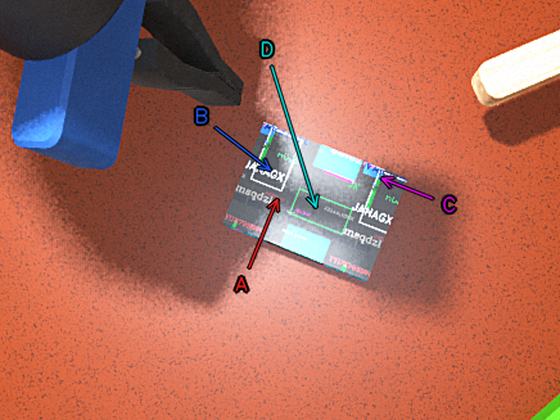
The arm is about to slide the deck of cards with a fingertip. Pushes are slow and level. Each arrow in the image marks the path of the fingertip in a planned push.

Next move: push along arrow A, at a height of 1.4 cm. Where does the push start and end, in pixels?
From (249, 267) to (277, 199)

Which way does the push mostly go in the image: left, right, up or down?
up

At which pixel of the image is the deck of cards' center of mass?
(315, 203)

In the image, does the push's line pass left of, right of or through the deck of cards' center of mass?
Left of it

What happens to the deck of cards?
It slides, and turns clockwise by about 20° (seen from above).
